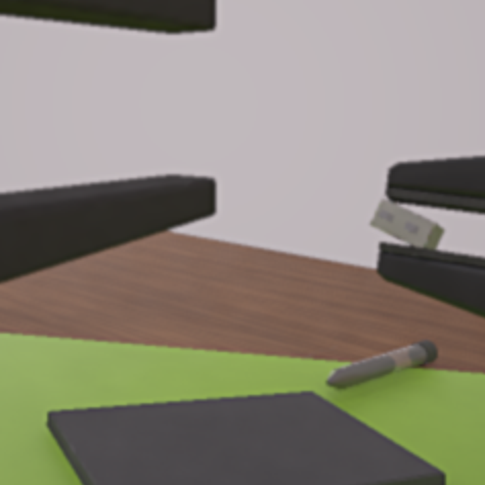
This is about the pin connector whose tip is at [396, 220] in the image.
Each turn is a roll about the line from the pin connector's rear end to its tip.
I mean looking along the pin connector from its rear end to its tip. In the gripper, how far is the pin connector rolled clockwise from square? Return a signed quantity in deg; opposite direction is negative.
-18
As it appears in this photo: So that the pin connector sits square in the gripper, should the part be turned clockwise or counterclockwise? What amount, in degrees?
18° counterclockwise
